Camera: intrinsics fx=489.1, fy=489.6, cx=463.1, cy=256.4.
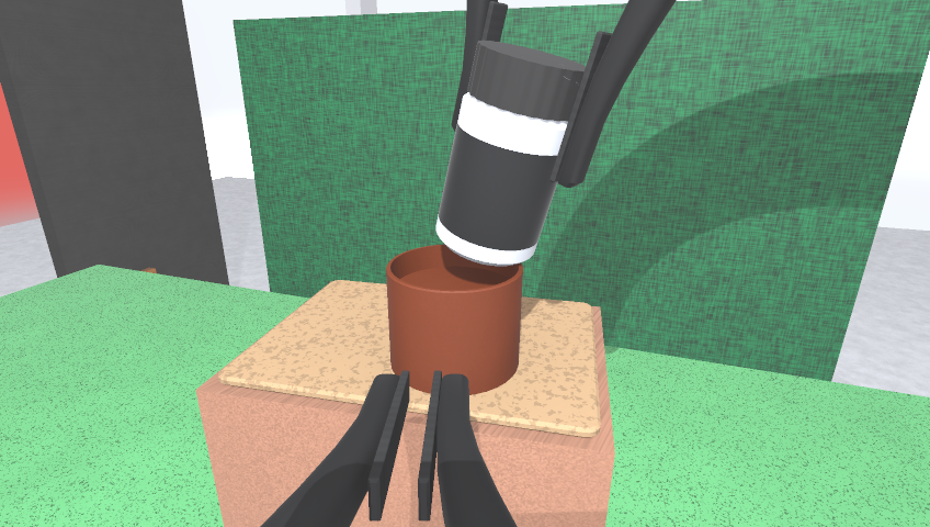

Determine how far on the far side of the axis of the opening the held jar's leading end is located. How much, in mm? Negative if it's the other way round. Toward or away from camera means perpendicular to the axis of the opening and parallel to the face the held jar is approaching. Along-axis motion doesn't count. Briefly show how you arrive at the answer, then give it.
Leading end at [484, 242], opening at [454, 264]
Gap along the axis ≈ 3.9 mm
Pushed straight in, it lands at [483, 254]
Its miss has a component of 10.9 px away from the camera
Scale that way ≈ 1.12 px/mm
Offset = 10.9 / 1.12 = 9.7 mm
Answer: 9.7
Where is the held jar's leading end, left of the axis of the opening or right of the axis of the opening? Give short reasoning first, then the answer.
Leading end at [484, 242], opening at [454, 264]
Gap along the axis ≈ 3.9 mm
Pushed straight in, it lands at [483, 254]
Its miss has a component of 29.0 px right
Scale that way ≈ 3.31 px/mm
Offset = 29.0 / 3.31 = 8.8 mm
Answer: right
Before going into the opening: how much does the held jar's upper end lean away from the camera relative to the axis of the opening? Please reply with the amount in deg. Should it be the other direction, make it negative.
-10
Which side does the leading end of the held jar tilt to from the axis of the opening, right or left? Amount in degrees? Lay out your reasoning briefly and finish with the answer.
Leading end at [484, 242]
50 mm back along its center line: [528, 75]
If it were straight, that would be at [487, 68]
The difference has a component of 39.0 px right
At about 3.75 px/mm, that's 39.0 / 3.75 = 10.4 mm
Its upper end leans asin(10.4 / 50) = 12° that way, so its leading end points left
Answer: 12 degrees left
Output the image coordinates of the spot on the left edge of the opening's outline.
[391, 263]
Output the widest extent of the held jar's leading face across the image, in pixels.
88
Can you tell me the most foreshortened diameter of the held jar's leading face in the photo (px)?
40
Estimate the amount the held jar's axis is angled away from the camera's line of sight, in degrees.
63
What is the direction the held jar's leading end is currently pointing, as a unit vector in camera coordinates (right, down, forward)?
[-0.21, 0.85, 0.49]
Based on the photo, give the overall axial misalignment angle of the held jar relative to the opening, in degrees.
16
